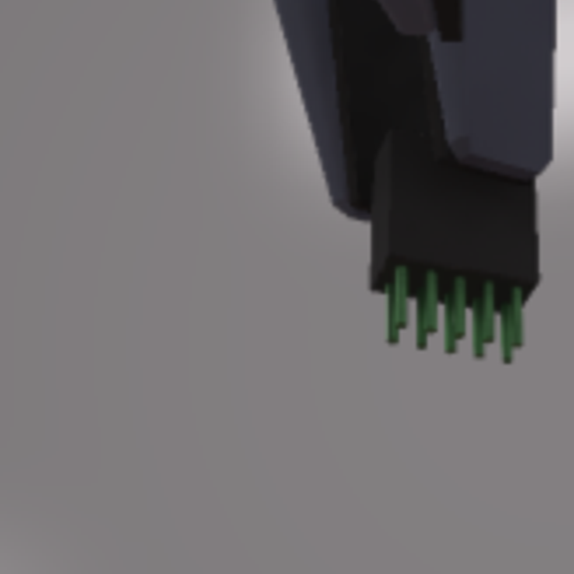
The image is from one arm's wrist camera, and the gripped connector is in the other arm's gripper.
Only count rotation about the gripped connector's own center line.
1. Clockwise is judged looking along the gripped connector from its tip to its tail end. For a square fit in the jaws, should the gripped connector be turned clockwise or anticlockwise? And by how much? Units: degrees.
Clockwise, 26°
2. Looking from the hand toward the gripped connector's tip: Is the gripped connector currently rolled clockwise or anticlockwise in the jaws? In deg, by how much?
Clockwise, 26°
